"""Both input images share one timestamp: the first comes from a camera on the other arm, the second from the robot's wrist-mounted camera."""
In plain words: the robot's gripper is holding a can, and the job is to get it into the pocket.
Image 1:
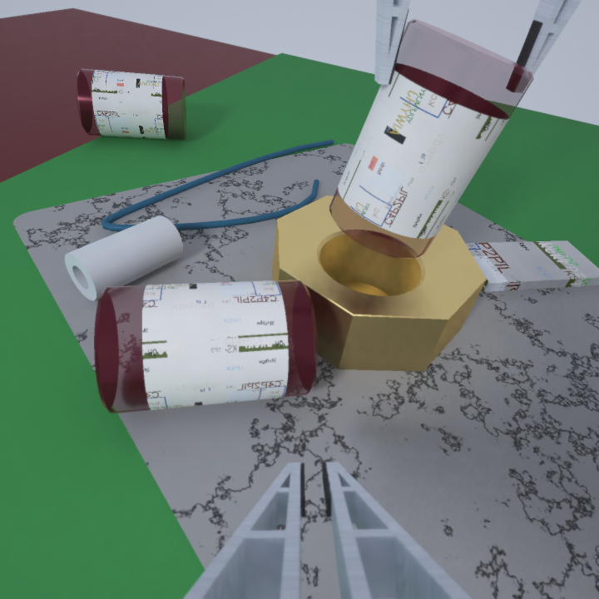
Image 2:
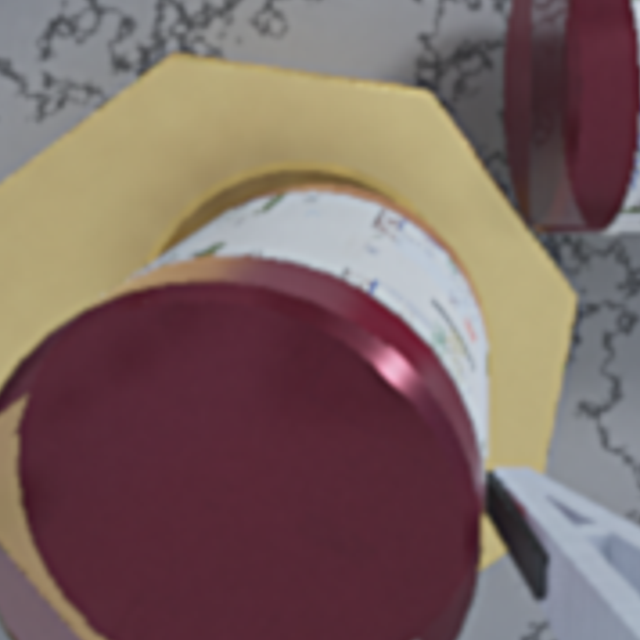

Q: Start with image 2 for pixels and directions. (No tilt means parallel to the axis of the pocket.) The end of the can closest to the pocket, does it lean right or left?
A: It leans right.
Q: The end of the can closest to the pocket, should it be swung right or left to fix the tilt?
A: It should be swung left.
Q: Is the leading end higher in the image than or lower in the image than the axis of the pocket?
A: higher
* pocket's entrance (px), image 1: (371, 259)
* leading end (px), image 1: (377, 227)
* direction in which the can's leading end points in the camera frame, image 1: [-0.33, 0.73, 0.60]
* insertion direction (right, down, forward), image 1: [-0.12, 0.74, 0.66]
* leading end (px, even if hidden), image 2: (322, 347)
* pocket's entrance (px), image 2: (299, 326)
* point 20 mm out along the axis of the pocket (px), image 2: (306, 349)
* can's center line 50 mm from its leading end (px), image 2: (280, 422)
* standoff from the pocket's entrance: 25 mm
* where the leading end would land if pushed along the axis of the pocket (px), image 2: (311, 318)
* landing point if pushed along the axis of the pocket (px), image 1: (368, 261)
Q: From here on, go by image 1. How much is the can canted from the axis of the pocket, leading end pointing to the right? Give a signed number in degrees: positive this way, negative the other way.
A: -11
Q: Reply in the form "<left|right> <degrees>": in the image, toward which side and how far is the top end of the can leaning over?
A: right 11
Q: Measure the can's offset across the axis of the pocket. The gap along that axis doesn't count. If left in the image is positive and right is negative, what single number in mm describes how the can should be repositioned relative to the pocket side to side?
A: -1 mm
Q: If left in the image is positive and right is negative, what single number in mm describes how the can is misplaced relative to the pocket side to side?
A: +1 mm
